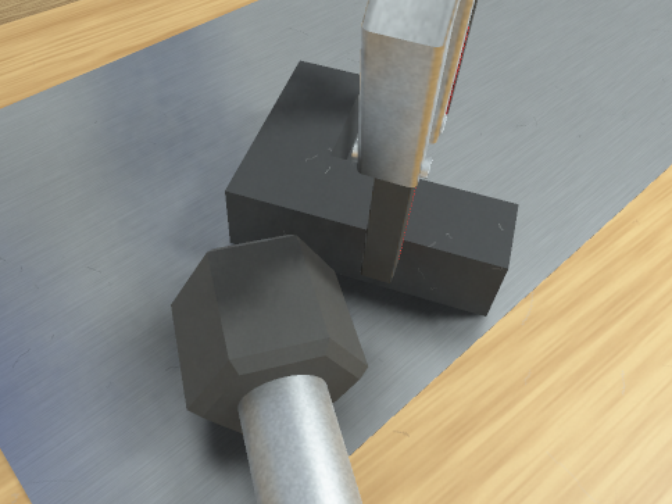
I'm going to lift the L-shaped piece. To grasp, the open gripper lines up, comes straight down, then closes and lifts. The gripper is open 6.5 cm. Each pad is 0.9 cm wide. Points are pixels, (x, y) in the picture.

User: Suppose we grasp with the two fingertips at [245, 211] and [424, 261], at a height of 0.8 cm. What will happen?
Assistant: A finger hits the L-shaped piece on the way in.
